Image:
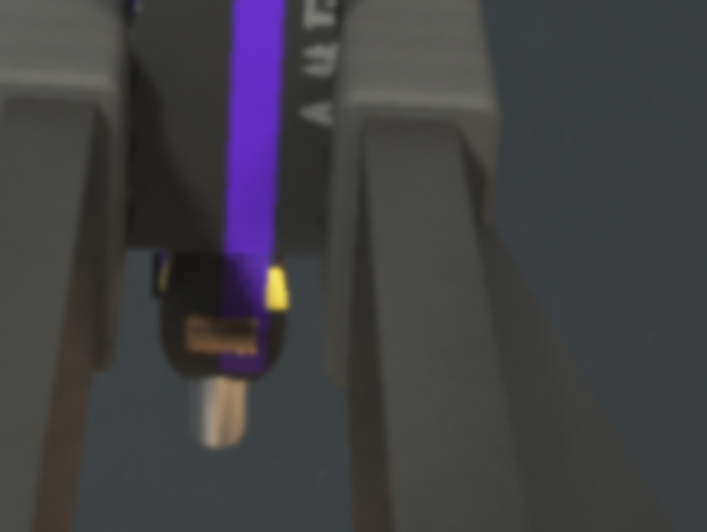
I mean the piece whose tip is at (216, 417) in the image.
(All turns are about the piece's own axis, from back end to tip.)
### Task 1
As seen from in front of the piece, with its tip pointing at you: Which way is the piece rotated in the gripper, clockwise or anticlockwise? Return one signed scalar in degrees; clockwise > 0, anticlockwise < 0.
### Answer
1
